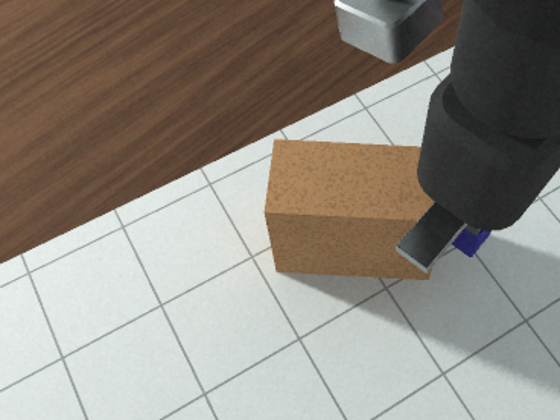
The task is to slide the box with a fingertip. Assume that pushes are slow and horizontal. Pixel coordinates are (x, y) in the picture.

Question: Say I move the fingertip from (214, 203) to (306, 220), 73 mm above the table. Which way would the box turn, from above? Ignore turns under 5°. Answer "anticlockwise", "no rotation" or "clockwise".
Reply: anticlockwise
